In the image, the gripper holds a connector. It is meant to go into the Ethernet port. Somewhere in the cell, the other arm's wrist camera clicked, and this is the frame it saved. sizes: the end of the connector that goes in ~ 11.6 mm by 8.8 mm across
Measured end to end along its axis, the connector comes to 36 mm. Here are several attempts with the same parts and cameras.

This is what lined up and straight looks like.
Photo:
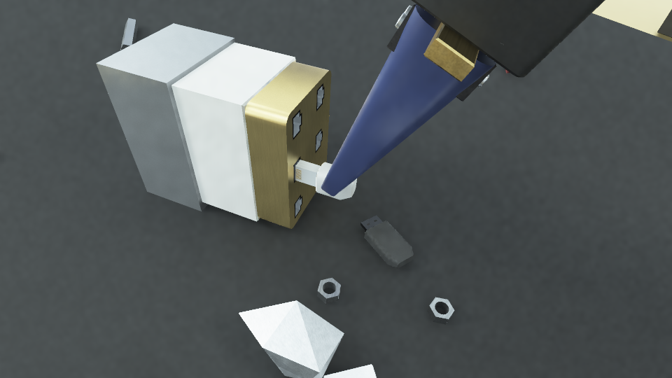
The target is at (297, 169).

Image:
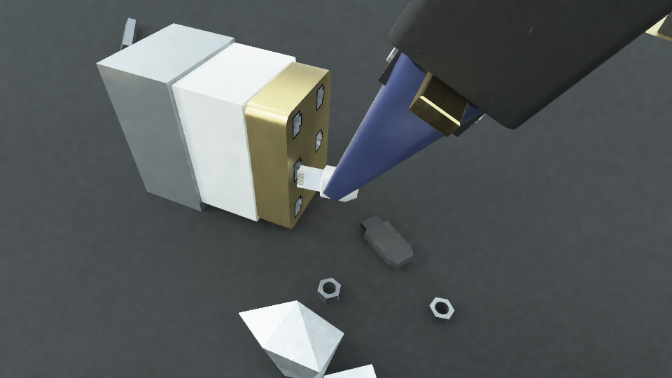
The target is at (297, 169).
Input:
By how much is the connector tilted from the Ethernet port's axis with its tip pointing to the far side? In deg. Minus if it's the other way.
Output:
-7.6
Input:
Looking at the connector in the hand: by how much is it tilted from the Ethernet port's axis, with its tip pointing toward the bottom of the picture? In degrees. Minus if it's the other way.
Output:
6.1
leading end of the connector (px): (298, 175)
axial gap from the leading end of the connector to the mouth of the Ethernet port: 3.1 mm

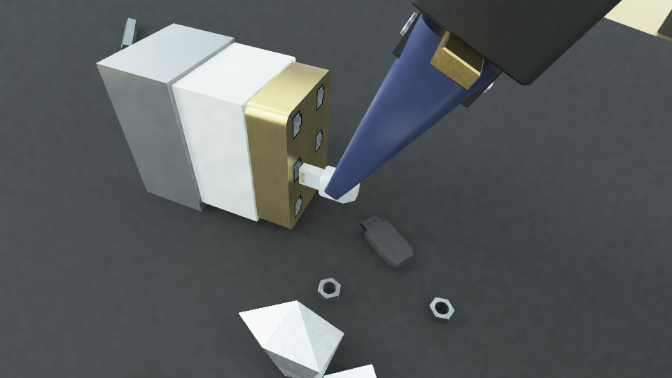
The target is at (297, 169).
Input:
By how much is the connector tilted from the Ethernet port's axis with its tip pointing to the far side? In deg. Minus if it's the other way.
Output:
-0.3
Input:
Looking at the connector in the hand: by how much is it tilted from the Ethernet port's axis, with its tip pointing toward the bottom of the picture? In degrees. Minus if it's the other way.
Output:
-0.7
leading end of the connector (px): (301, 172)
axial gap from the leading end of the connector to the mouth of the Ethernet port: 2.5 mm

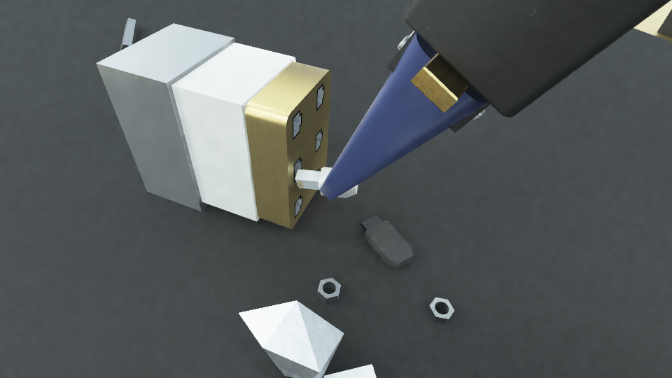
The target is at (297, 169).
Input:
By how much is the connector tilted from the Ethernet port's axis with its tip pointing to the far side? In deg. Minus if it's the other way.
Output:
-4.6
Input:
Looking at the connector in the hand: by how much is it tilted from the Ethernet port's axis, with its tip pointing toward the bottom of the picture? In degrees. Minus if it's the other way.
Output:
11.5
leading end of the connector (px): (297, 178)
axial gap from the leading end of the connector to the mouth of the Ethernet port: 1.7 mm

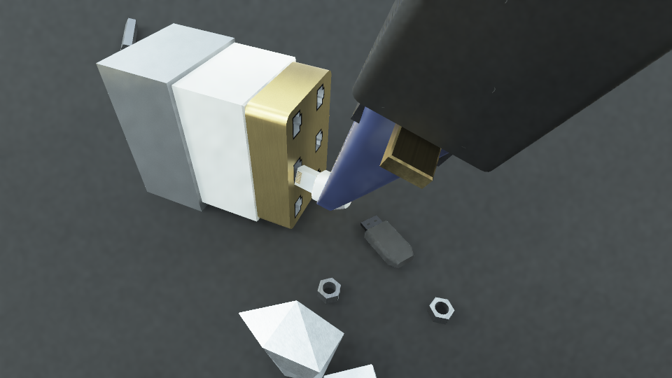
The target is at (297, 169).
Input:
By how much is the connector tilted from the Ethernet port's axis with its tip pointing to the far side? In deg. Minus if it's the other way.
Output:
7.8
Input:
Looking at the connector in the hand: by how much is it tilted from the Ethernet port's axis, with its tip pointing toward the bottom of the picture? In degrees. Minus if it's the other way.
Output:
-7.4
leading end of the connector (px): (298, 174)
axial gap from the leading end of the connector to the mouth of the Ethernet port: 1.0 mm

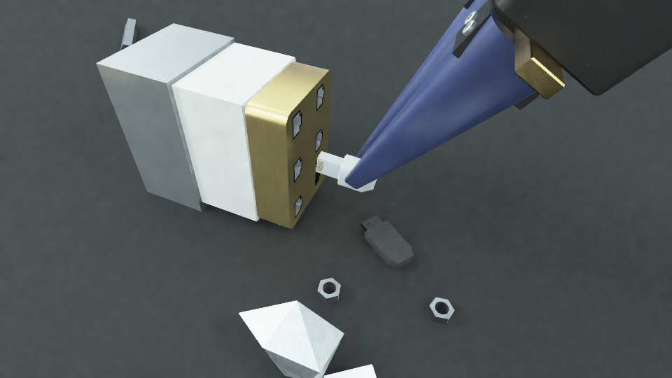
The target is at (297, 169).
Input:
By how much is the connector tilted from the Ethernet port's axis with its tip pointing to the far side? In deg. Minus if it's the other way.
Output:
-6.2
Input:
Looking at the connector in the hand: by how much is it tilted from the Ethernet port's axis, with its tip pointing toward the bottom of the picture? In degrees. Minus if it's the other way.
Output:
-1.2
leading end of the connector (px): (318, 161)
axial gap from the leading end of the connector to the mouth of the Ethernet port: 11.0 mm

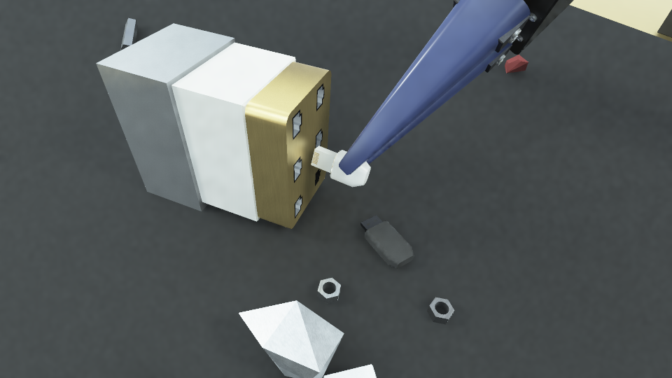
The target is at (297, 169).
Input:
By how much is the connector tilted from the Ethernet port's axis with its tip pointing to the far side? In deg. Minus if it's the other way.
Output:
-0.3
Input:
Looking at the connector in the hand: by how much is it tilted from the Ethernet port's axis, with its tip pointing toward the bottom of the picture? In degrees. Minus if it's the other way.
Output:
-4.8
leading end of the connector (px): (314, 155)
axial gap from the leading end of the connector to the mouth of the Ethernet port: 3.6 mm

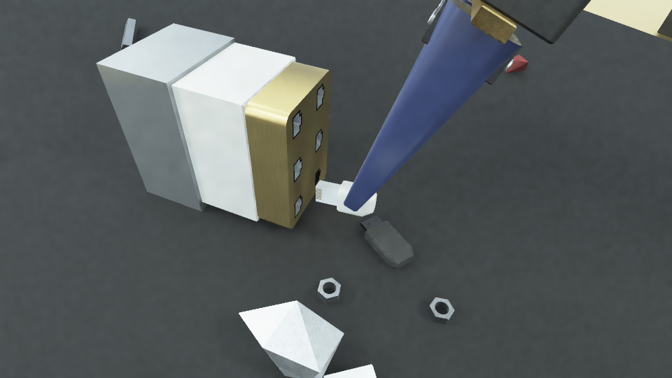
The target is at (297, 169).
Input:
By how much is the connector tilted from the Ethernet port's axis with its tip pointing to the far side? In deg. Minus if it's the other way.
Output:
-0.5
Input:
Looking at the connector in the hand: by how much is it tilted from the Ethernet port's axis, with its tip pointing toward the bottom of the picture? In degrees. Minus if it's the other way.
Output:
5.4
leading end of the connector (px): (317, 190)
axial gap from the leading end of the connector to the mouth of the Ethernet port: 13.9 mm
